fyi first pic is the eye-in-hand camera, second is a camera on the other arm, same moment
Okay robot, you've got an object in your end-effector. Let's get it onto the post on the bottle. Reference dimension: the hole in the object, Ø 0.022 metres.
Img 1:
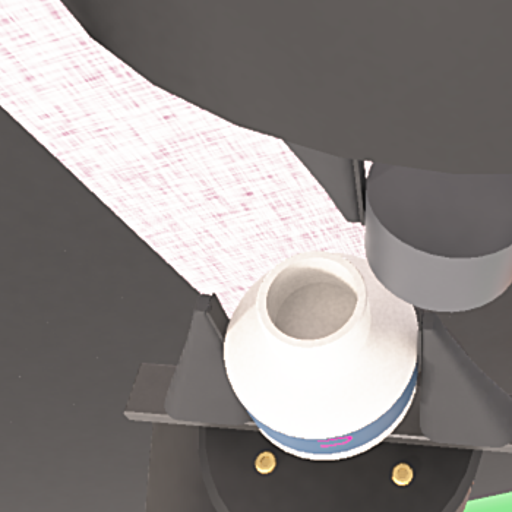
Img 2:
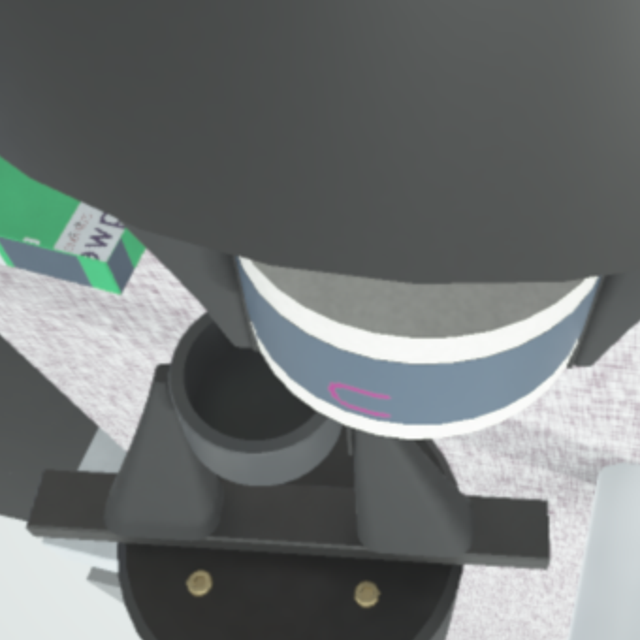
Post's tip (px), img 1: (312, 297)
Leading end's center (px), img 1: (442, 244)
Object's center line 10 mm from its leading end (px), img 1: (449, 207)
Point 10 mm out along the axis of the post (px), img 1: (304, 270)
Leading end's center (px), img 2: (258, 371)
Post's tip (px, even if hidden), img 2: (411, 365)
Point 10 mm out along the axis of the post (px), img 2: (409, 402)
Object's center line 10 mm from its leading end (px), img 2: (262, 397)
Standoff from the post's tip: 12.9 mm
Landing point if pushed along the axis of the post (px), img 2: (247, 322)
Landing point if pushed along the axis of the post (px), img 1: (440, 280)
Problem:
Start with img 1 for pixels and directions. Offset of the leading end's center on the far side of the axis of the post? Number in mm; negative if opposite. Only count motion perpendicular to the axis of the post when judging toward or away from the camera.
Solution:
0.5
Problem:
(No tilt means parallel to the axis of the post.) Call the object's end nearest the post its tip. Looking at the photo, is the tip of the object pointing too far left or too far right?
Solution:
It's pointing too far left.
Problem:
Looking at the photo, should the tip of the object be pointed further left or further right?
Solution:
It should be pointed further right.
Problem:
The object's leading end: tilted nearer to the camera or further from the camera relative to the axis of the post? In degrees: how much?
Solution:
Nearer, 5.3 degrees
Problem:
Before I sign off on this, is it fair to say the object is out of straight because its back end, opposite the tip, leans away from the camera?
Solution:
Yes
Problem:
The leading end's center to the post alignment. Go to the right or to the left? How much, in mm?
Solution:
Left, 23.5 mm
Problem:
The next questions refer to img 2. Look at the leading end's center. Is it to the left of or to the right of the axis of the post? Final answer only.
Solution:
Left
